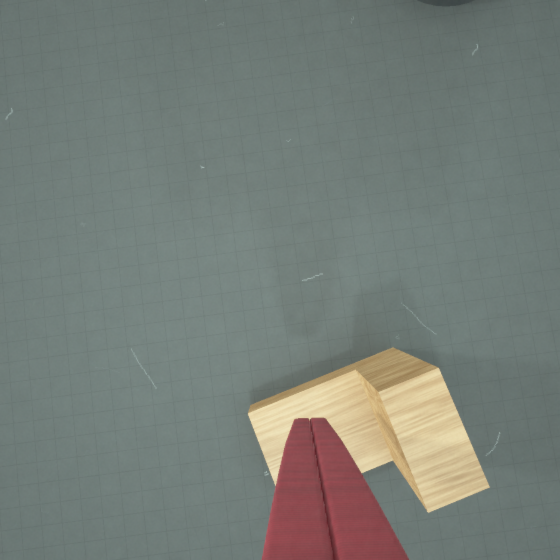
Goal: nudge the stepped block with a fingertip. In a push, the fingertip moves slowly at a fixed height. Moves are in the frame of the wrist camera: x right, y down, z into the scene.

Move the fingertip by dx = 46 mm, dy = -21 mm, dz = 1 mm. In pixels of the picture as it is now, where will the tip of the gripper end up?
(410, 376)

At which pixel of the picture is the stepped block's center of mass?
(372, 421)

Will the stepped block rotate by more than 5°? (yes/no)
yes
